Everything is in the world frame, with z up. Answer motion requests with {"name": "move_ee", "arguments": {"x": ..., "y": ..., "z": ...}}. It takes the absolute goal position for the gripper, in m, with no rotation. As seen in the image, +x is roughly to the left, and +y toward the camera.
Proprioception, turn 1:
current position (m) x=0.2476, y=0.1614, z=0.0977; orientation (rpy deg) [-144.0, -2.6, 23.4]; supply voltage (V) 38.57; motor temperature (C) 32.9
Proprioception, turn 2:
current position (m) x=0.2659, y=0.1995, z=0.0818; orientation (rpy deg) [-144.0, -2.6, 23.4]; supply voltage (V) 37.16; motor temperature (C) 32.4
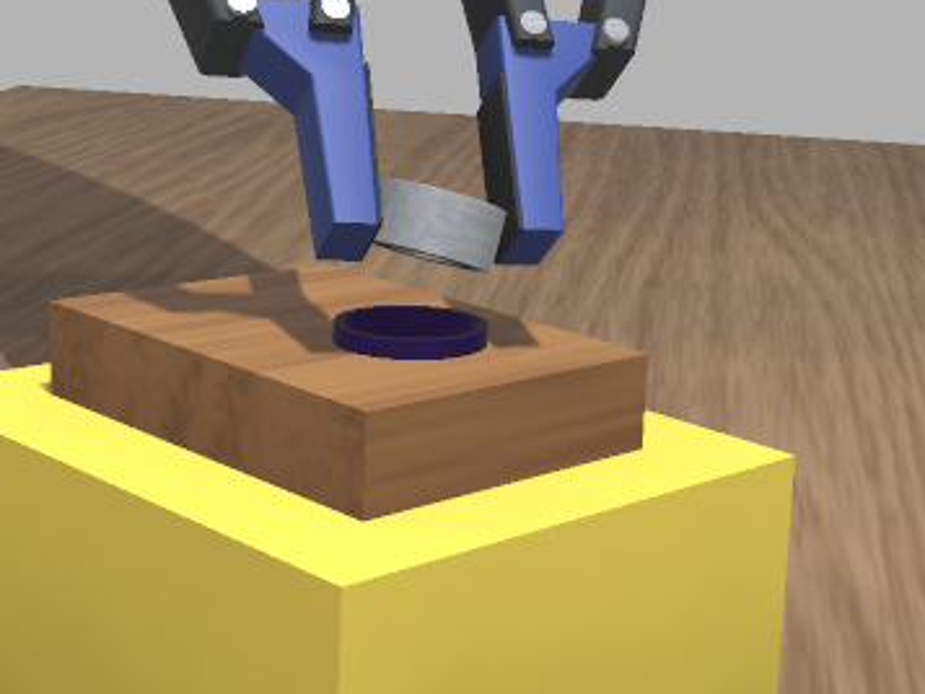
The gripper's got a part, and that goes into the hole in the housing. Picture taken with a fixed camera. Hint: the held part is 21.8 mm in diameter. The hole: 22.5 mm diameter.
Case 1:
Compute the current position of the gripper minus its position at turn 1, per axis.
x=0.0183, y=0.0381, z=-0.0159
